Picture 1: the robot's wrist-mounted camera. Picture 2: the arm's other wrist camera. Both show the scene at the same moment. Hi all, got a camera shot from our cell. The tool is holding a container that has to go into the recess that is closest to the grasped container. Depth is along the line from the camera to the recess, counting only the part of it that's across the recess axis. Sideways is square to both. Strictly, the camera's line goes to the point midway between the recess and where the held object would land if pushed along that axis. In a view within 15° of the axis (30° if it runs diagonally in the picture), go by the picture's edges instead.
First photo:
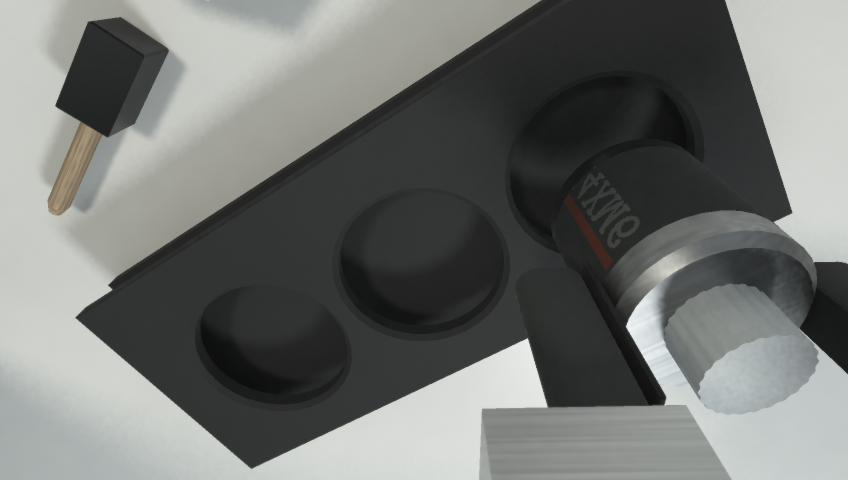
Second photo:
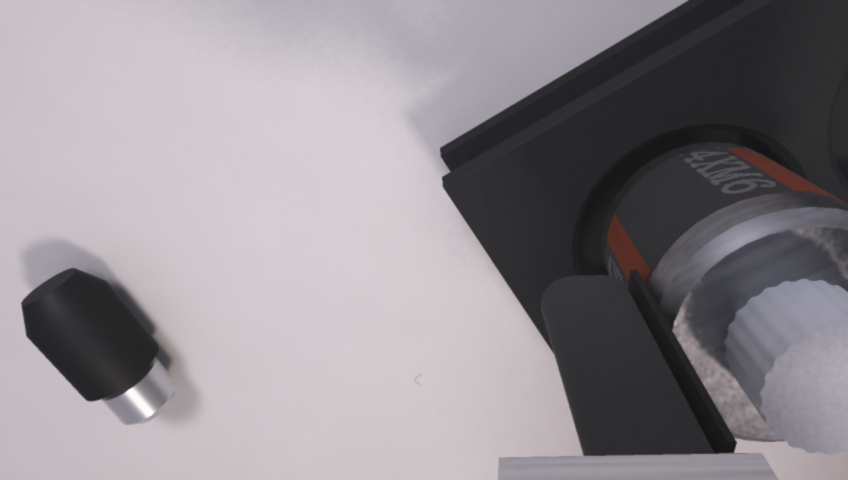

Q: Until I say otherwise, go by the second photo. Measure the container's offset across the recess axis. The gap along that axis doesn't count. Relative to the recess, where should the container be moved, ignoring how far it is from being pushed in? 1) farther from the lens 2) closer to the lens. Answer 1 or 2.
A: 1
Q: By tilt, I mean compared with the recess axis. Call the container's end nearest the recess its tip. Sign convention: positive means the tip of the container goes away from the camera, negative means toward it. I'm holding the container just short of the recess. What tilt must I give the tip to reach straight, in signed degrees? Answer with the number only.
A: -7
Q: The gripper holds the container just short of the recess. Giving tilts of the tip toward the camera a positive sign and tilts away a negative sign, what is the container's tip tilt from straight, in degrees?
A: -7°
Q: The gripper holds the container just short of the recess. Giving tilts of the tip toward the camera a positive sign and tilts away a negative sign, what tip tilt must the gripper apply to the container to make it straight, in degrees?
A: +7°
